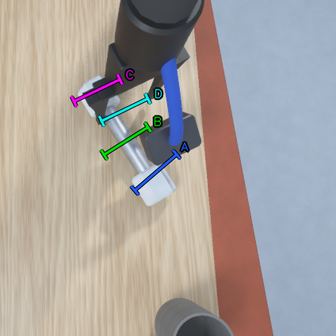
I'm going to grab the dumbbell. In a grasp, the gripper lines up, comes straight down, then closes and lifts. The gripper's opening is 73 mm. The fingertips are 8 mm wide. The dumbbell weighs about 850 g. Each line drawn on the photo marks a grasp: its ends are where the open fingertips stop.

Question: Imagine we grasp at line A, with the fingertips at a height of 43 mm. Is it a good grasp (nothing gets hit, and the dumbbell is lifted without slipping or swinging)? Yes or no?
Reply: No
